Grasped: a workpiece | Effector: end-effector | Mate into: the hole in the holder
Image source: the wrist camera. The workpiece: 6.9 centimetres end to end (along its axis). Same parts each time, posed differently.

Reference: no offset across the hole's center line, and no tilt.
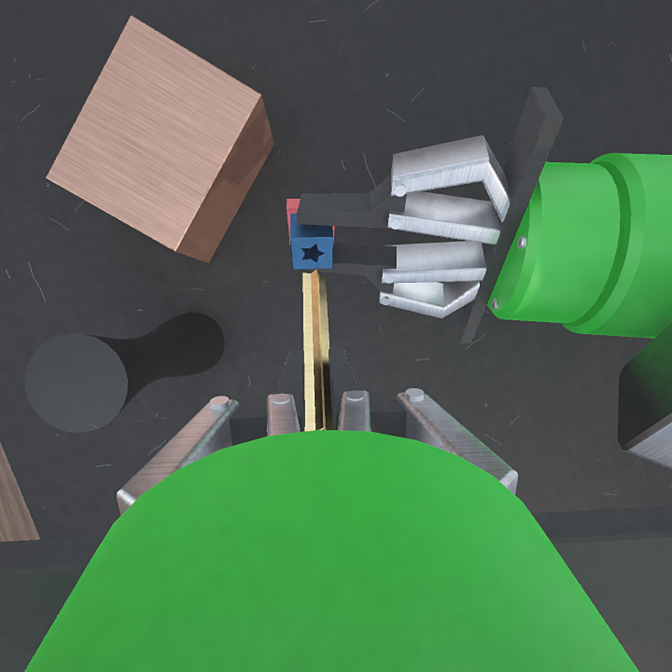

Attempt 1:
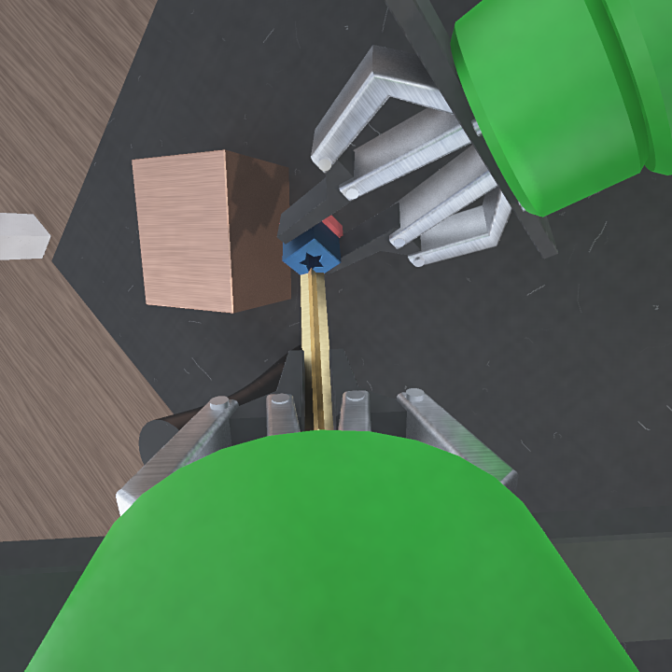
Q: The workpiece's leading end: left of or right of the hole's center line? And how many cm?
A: 0.01 cm right
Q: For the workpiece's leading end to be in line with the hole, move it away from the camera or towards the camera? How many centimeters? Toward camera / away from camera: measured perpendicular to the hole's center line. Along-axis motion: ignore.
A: 0.19 cm away
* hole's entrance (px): (312, 262)

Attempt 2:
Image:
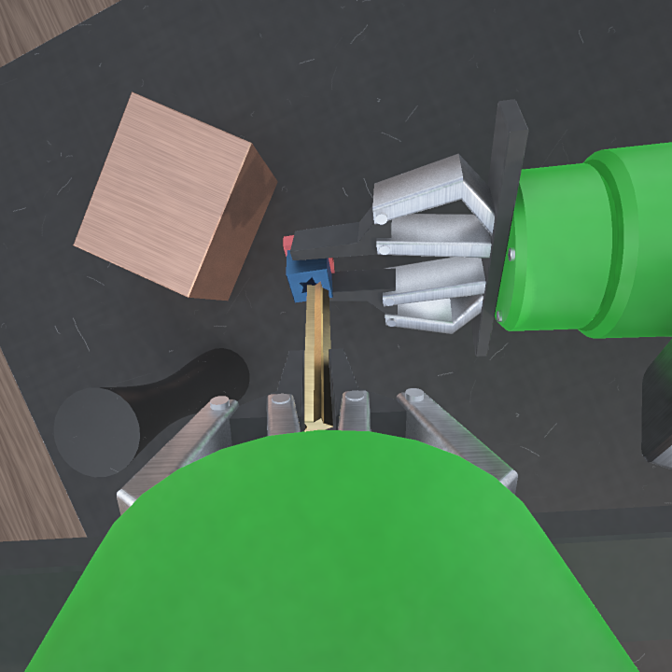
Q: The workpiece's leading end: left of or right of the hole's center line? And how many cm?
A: 0.29 cm right
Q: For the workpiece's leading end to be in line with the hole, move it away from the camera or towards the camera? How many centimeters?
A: 0.61 cm away
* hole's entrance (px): (310, 287)

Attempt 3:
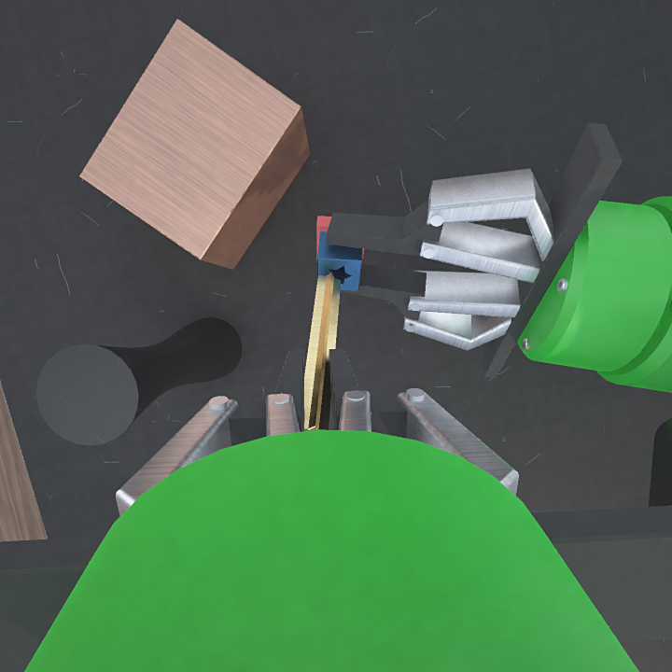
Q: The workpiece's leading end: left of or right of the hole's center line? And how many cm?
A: 0.40 cm left
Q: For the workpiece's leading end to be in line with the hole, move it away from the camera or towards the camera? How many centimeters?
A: 0.02 cm towards
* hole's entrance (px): (338, 275)
